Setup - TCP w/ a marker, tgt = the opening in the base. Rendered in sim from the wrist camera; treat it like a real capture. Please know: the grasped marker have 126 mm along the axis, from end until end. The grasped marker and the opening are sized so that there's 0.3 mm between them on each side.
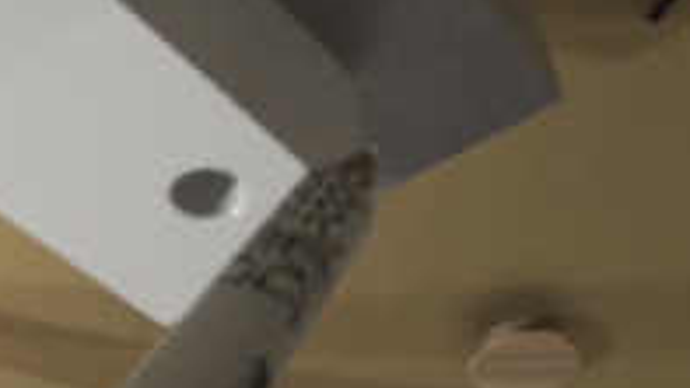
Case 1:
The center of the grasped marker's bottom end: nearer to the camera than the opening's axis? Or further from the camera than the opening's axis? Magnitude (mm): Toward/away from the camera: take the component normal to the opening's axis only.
12.4 mm nearer
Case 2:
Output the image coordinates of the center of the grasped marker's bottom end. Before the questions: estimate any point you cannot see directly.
(374, 148)
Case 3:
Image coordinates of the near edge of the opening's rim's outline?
(204, 170)
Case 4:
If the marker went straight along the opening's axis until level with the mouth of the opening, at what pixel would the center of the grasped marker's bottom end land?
(373, 141)
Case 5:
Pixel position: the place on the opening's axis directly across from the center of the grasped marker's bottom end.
(207, 202)
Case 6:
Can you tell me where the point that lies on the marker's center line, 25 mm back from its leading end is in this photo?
(340, 195)
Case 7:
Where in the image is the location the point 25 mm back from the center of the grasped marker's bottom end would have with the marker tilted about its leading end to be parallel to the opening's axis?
(386, 260)
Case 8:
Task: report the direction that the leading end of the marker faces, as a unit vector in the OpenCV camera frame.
[0.40, -0.33, 0.86]
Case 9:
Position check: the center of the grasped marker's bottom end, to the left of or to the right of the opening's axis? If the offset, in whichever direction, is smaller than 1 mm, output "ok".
Right
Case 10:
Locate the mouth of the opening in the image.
(207, 195)
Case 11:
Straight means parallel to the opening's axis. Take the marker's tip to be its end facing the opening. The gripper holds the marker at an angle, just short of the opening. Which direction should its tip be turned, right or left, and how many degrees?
Left, 17 degrees
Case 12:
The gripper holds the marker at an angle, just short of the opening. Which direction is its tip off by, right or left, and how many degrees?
Right, 17 degrees
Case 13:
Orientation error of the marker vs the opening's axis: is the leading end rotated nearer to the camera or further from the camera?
Further
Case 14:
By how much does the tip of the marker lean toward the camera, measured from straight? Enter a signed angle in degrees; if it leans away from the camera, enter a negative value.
-29°
